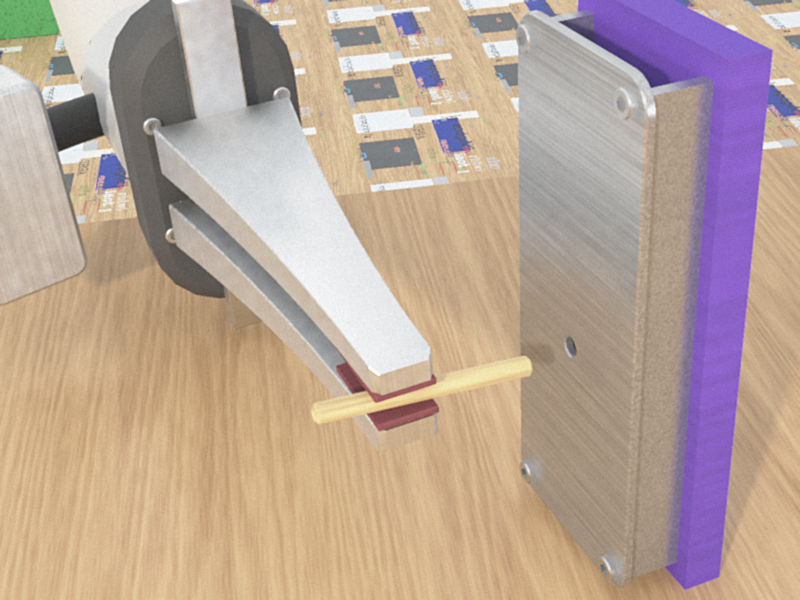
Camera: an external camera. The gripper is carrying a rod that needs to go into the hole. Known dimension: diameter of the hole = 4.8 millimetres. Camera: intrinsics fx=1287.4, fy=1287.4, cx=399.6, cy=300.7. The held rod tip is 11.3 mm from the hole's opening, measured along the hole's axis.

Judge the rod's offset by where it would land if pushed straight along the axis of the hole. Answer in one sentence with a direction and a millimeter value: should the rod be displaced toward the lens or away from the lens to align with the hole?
It should be displaced 2 mm away from the lens.
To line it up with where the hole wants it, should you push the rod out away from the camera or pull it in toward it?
Push out
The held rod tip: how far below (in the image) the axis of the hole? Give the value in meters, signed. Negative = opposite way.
0.001
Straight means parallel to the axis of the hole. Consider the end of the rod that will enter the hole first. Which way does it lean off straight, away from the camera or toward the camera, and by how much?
Away from the camera, 3°
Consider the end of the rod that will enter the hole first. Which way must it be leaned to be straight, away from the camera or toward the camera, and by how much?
Toward the camera, 3°
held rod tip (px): (529, 365)
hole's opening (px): (570, 346)
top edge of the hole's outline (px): (566, 336)
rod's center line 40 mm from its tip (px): (355, 404)
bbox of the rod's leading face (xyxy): [525, 358, 532, 372]
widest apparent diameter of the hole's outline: 22 px
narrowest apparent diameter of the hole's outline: 9 px
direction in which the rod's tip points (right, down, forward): [0.92, -0.18, 0.35]
